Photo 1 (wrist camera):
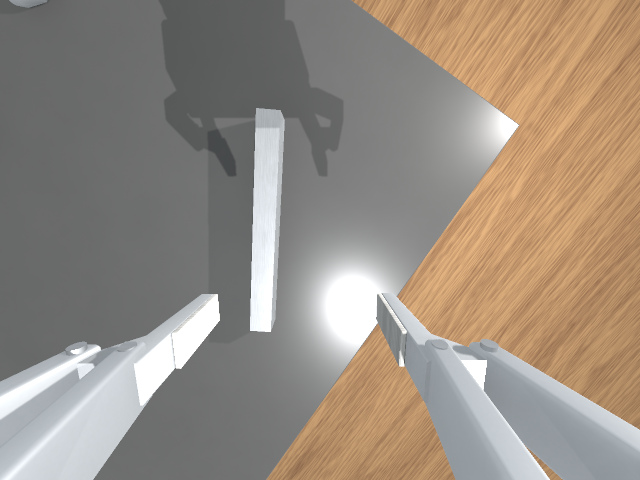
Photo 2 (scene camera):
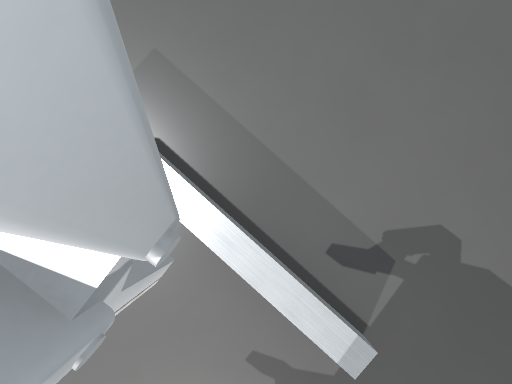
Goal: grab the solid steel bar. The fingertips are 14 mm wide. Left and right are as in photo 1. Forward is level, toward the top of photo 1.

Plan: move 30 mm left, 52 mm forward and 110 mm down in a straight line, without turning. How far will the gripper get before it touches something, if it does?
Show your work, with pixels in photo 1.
Path of the gripper's tip: (298, 306) to (274, 199)
Height above the table: 145 mm to 35 mm
Nothing is in the way.
Answer: All the way
